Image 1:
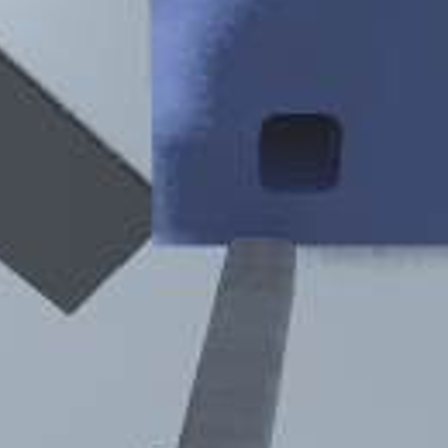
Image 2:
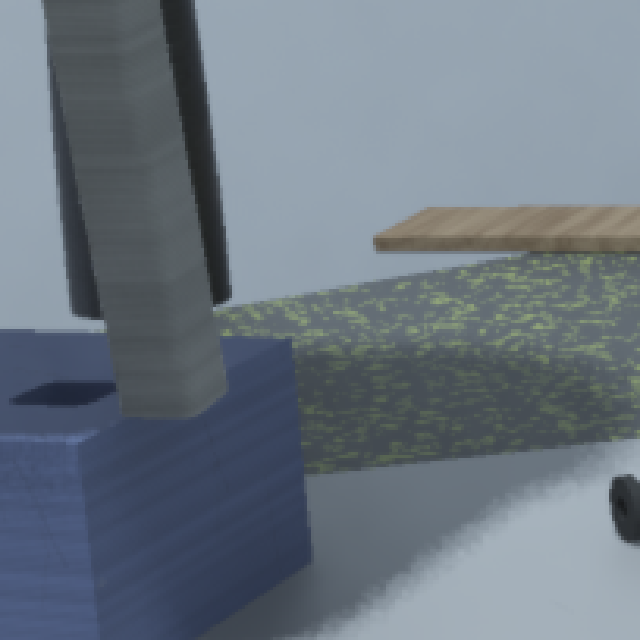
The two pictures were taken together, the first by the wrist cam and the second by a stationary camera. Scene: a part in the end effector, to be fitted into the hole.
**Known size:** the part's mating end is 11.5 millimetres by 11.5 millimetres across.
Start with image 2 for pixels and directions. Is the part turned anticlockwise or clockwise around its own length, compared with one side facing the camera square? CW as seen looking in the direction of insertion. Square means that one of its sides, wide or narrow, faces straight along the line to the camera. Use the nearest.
clockwise
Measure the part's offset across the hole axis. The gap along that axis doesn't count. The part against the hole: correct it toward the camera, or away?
away
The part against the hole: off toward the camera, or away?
toward the camera
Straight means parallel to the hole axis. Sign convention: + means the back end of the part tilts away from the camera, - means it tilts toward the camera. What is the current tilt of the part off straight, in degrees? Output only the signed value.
-6
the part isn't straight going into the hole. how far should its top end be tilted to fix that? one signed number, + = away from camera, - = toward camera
+6°
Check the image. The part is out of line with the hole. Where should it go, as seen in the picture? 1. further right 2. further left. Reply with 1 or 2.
2
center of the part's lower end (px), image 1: (261, 269)
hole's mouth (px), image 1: (300, 154)
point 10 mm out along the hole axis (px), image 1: (304, 180)
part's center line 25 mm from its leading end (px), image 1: (246, 346)
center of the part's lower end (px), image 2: (175, 401)
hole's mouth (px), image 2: (68, 393)
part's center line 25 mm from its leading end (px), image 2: (141, 220)
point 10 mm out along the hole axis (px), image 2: (59, 321)
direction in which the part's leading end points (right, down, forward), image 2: [0.11, 0.92, 0.39]
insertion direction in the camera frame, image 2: [0.06, 0.96, 0.27]
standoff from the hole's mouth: 0.9 mm
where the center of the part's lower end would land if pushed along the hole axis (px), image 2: (175, 408)
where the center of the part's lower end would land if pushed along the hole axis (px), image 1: (261, 266)
